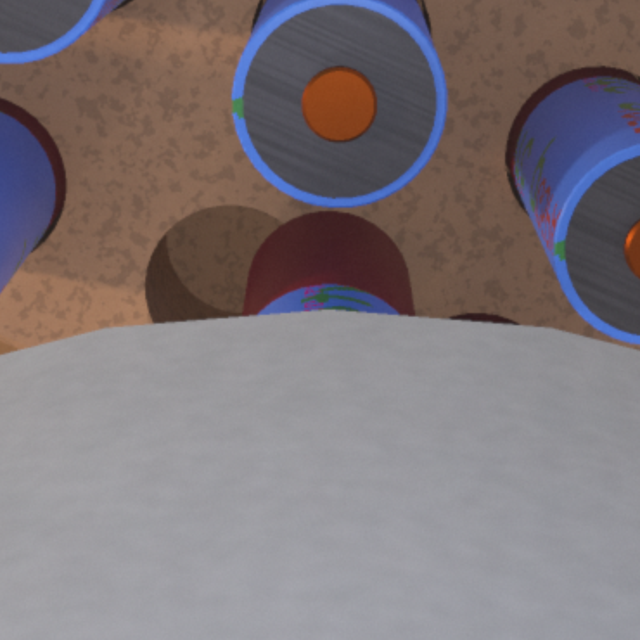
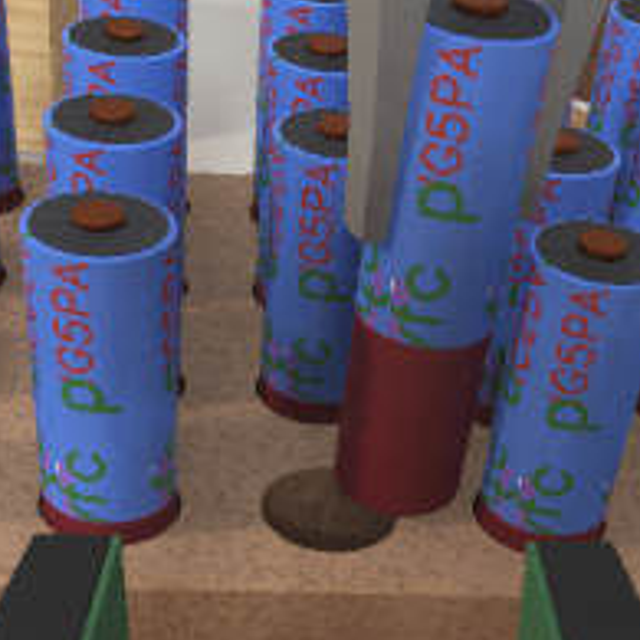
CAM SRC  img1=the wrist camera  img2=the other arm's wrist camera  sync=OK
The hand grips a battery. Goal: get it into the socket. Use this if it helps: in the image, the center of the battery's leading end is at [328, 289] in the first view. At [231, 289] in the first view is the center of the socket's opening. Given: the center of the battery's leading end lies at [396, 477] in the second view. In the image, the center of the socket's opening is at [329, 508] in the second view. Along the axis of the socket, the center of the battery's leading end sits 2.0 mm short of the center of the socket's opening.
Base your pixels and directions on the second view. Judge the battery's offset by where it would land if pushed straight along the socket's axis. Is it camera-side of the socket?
No.

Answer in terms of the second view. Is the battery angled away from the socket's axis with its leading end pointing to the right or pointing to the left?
left

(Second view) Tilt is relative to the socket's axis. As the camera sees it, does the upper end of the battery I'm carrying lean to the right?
Yes

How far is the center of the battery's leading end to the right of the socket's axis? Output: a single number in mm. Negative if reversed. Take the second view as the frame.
8.9

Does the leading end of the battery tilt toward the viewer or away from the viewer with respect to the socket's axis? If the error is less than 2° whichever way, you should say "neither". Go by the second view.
neither

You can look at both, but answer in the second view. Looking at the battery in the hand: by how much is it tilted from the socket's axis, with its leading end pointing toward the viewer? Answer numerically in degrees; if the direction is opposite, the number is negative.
-1
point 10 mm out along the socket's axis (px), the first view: [225, 314]
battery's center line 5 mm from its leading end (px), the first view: [328, 303]
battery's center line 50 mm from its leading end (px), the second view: [455, 141]
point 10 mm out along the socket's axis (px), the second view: [335, 450]
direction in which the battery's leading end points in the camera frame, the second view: [-0.13, 0.70, 0.70]
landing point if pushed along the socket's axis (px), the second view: [394, 489]
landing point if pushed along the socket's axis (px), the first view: [328, 284]
